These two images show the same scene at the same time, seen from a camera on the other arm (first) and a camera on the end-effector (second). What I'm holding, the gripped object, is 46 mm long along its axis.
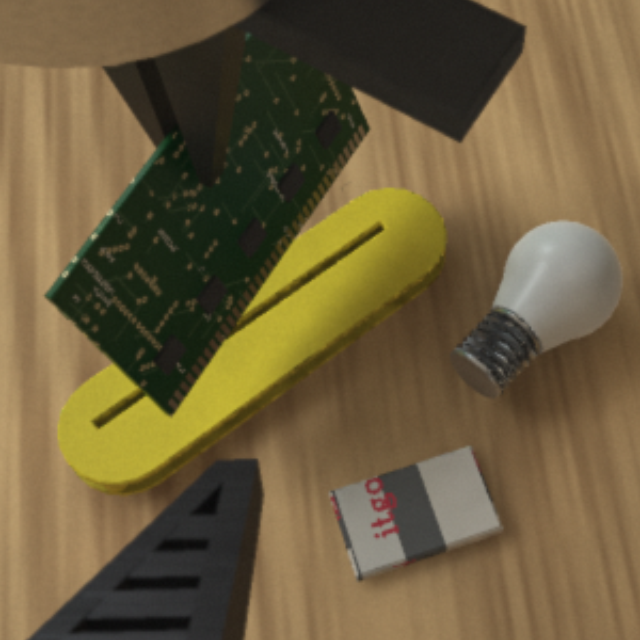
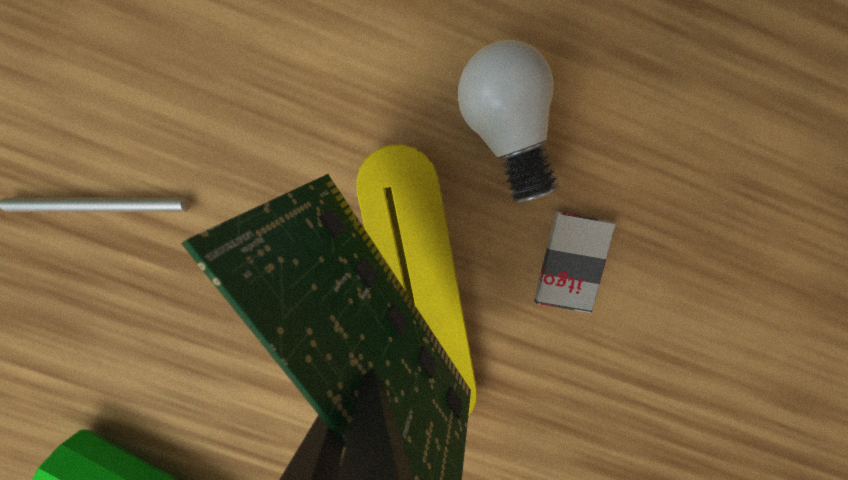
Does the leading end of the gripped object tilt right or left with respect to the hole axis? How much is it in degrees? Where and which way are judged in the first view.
Right, 14°

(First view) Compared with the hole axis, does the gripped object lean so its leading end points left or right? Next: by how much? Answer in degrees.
Right, 14°

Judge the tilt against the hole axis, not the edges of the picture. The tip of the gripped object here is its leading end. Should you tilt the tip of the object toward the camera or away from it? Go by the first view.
away

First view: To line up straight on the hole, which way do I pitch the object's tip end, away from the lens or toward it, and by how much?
Away from the lens, 8°

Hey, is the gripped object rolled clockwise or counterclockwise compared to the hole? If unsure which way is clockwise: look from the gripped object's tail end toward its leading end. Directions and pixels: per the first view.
Counterclockwise

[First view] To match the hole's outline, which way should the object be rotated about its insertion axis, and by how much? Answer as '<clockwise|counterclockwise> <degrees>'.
clockwise 20

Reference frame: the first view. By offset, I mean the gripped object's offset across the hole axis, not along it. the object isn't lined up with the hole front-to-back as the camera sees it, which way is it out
back, away from the camera

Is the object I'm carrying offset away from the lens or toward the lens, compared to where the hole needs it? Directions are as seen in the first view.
It's offset away from the lens.
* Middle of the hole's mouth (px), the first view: (246, 320)
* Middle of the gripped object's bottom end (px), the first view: (273, 265)
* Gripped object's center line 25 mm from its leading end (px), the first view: (226, 194)
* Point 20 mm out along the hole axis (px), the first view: (234, 275)
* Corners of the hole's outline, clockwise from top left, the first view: (97, 417), (376, 224), (382, 230), (103, 425)
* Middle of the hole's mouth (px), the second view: (411, 303)
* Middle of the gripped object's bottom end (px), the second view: (403, 291)
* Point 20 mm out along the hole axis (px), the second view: (408, 330)
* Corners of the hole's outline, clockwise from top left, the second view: (385, 192), (391, 190), (435, 403), (429, 404)
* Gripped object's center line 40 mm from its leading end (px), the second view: (348, 402)
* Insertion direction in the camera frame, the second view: [0.00, -0.18, 0.98]
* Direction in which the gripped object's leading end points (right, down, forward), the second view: [0.19, -0.36, 0.91]
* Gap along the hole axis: 14 mm
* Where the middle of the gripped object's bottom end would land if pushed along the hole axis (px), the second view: (406, 277)
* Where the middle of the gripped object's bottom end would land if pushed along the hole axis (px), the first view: (280, 296)
